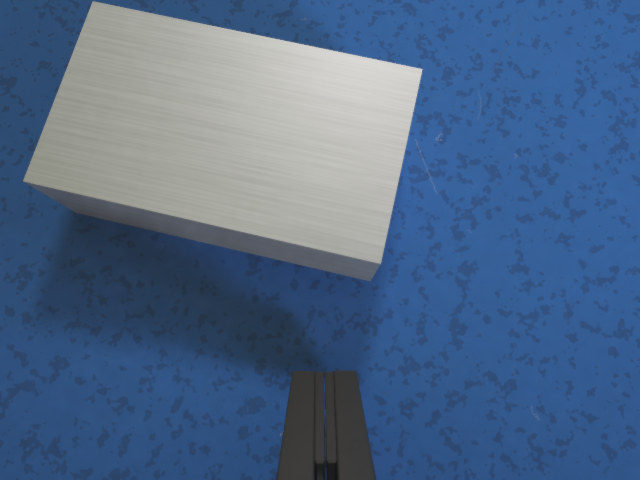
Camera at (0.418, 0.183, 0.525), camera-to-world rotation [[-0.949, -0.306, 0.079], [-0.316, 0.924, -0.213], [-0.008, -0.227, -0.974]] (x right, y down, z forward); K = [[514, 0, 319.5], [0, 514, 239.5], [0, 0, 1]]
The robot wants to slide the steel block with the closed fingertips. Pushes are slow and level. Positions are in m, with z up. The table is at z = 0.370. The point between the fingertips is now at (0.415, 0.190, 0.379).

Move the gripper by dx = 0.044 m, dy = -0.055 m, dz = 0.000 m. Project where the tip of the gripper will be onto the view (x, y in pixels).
(244, 159)

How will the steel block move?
It slides, and turns counterclockwise by about 15° (seen from above).
